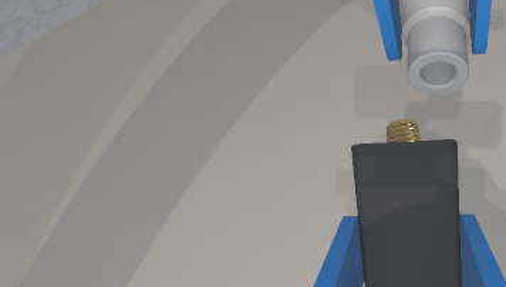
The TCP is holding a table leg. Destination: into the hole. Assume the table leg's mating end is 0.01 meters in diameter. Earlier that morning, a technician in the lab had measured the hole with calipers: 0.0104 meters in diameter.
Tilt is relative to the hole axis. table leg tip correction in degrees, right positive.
2
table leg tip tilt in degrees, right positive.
-2
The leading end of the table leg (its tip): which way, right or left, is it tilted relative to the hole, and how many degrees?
Left, 2°
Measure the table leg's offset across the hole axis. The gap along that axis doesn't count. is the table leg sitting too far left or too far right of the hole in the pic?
too far left
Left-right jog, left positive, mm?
-11 mm
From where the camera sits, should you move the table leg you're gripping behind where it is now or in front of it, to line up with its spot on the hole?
In front
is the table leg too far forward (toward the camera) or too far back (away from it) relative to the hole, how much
too far back, 6 mm
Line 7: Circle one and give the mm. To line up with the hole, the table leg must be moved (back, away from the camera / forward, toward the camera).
Forward, toward the camera, 6 mm
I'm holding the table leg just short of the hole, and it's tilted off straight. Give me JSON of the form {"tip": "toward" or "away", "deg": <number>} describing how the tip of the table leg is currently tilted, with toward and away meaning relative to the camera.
{"tip": "toward", "deg": 3}
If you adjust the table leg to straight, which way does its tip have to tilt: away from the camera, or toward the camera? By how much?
Away from the camera, 3 degrees
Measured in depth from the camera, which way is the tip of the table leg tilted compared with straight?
Toward the camera
